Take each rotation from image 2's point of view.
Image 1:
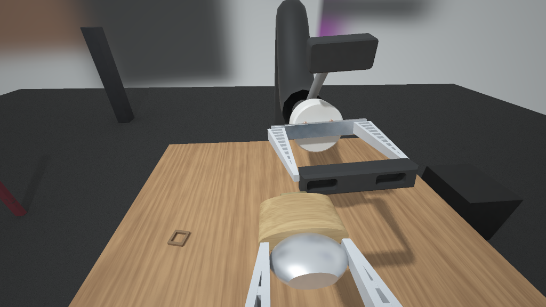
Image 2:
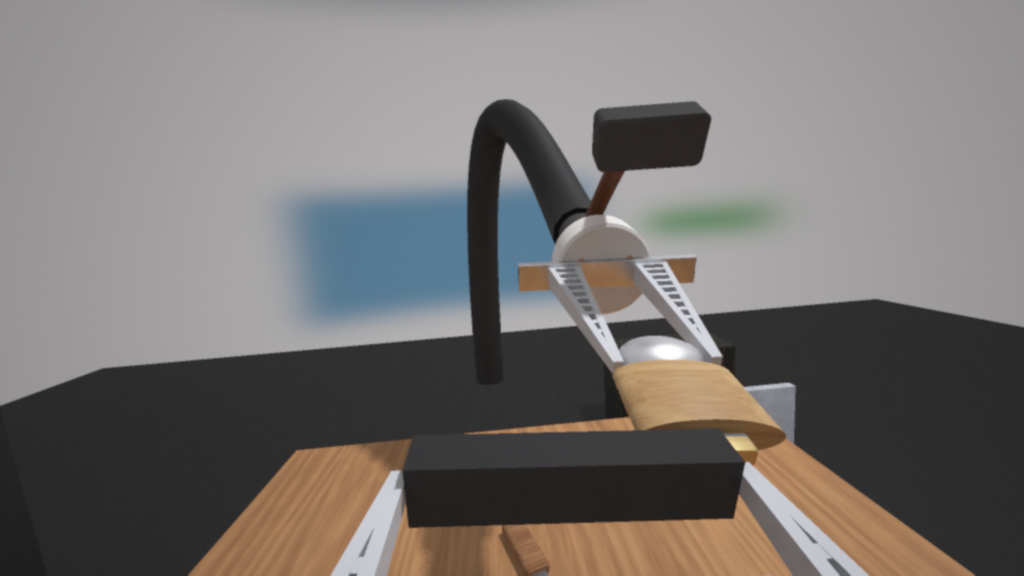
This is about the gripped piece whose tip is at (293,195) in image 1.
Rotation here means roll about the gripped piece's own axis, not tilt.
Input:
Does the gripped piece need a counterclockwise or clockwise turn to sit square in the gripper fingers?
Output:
counterclockwise
